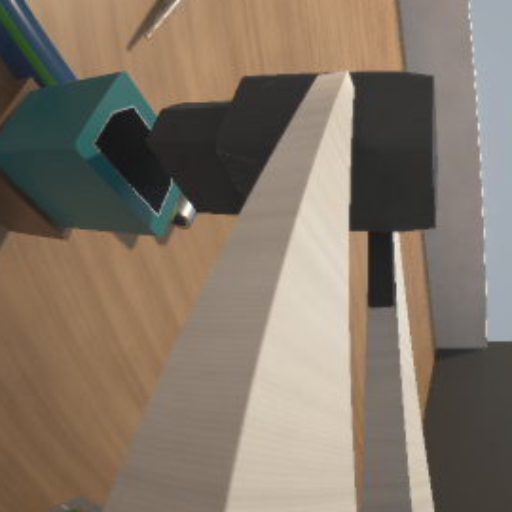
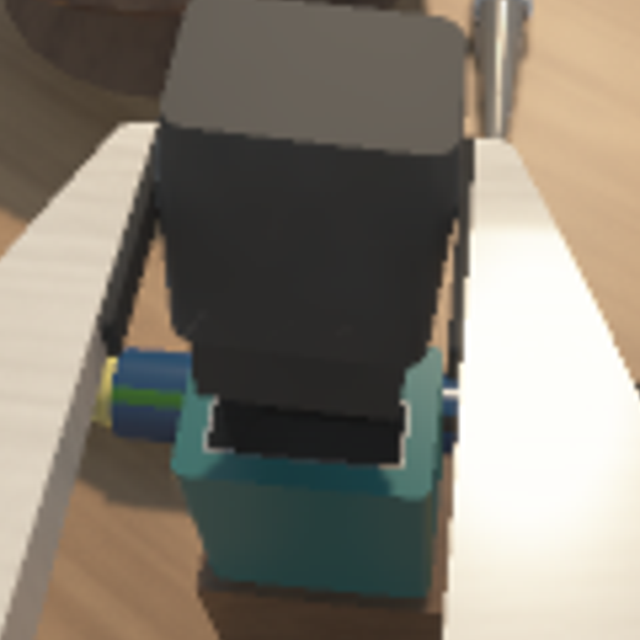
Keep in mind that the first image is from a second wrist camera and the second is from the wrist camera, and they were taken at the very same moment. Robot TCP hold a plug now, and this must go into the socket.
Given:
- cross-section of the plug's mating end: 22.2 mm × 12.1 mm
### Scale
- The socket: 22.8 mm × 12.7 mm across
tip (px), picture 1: (182, 154)
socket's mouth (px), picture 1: (140, 157)
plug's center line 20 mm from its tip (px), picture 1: (277, 155)
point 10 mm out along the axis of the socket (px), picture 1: (176, 155)
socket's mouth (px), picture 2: (309, 410)
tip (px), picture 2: (302, 362)
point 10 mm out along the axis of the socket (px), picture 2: (302, 370)
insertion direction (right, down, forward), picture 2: [0.05, 0.68, 0.73]
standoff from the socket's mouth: 11.4 mm
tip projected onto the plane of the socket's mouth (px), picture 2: (310, 409)
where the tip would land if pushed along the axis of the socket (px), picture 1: (141, 156)

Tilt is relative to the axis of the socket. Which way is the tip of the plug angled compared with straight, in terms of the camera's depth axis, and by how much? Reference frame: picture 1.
Toward the camera, 5°

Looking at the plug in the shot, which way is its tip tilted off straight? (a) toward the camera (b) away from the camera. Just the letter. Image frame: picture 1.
a

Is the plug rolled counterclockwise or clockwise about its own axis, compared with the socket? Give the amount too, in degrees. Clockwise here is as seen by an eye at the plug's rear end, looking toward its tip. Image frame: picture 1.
1° counterclockwise

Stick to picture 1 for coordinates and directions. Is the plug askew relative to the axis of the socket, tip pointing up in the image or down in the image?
up

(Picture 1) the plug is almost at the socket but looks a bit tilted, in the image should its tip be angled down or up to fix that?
its tip should be angled down.
